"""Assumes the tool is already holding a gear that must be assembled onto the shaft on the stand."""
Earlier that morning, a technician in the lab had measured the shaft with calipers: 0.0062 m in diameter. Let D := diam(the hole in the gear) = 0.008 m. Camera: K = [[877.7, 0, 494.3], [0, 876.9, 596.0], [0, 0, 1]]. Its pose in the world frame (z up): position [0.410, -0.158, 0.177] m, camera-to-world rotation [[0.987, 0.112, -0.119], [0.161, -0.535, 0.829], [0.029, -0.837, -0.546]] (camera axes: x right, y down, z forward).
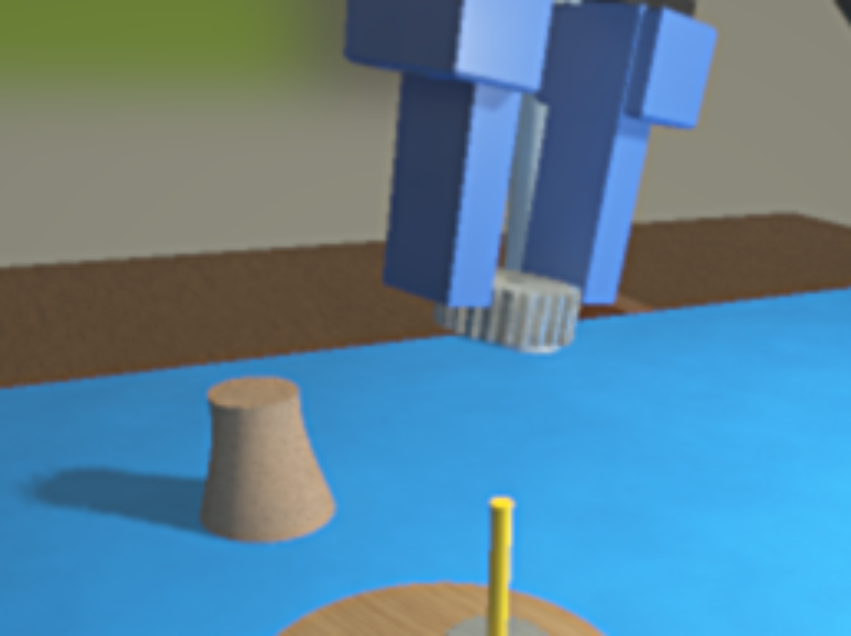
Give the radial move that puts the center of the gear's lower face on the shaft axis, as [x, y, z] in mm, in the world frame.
[1.6, -2.4, 0.0]
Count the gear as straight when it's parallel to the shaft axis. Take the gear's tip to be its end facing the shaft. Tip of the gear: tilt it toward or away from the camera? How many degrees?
Away, 5°
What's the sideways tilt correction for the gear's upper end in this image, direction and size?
Left, 7°
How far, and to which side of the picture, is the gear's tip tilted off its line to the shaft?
7° to the left
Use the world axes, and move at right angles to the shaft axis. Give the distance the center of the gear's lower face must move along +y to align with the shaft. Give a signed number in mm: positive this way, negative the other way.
-2.4
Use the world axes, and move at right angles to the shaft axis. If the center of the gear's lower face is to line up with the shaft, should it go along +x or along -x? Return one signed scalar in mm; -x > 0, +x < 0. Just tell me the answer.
-1.6
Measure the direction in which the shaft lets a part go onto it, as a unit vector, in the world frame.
[0.00, 0.00, -1.00]
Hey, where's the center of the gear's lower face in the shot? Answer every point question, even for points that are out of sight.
[502, 329]
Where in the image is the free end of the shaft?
[501, 502]
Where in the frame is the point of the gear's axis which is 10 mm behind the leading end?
[509, 288]
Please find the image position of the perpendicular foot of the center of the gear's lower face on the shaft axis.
[507, 332]
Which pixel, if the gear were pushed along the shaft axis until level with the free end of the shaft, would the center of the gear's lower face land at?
[497, 497]
